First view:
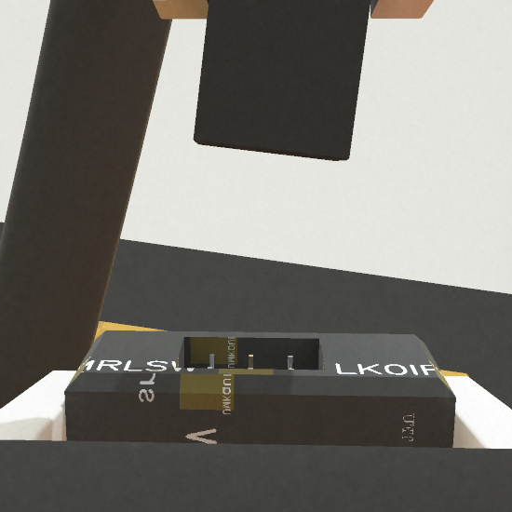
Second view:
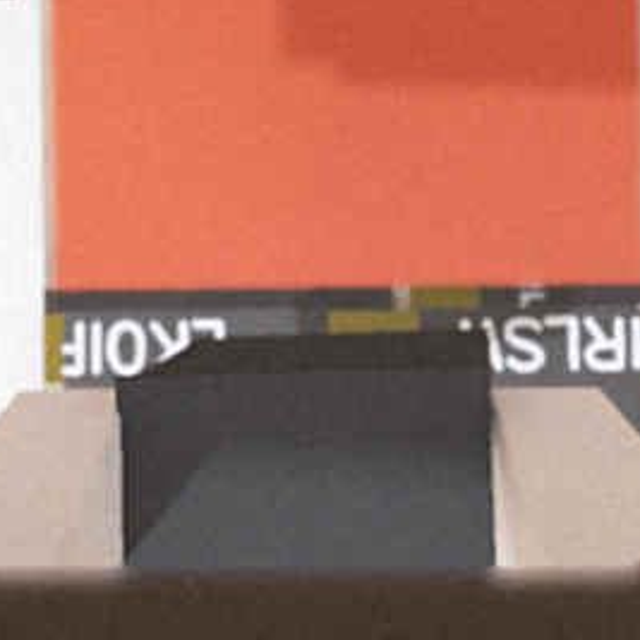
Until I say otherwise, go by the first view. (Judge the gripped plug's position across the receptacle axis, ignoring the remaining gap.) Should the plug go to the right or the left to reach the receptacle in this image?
The left
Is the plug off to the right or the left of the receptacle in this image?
The right
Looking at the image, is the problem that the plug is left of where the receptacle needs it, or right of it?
It's right of it.
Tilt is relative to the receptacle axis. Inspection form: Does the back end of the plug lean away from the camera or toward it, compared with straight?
The back end leans 7° away from the camera.
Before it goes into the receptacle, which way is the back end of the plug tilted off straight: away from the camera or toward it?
The back end is tilted 7° away from the camera.
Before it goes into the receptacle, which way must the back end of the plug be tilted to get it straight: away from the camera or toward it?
The back end must be tilted 7° toward the camera.
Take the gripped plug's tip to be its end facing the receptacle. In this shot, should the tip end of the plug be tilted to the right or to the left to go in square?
It should be tilted to the right.
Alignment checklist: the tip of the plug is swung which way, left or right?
left
